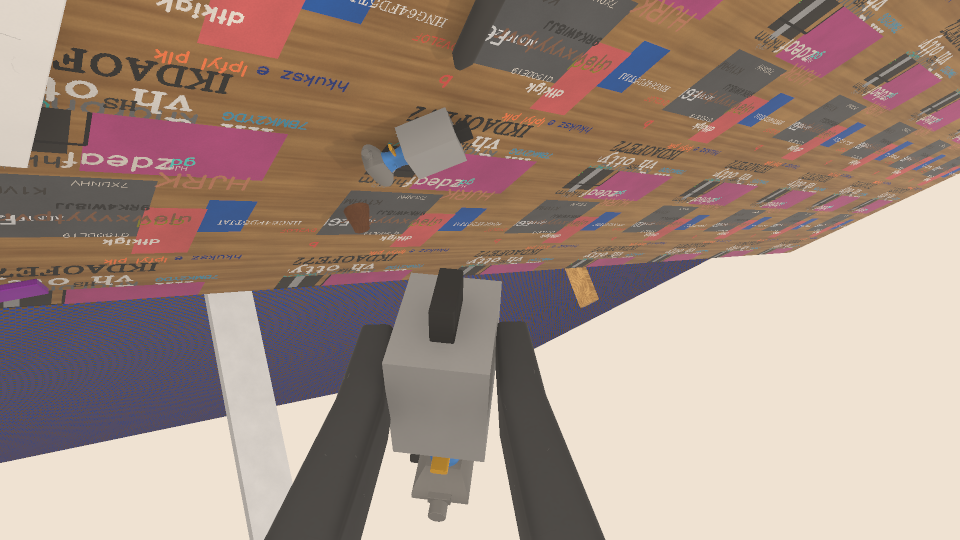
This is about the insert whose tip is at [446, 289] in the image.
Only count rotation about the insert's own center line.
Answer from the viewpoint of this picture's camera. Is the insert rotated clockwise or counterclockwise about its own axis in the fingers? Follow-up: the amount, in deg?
Clockwise, 8°

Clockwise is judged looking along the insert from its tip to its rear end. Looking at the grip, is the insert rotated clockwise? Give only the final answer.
Yes

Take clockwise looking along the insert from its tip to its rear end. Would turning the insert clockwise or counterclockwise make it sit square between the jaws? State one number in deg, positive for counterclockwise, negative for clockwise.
8
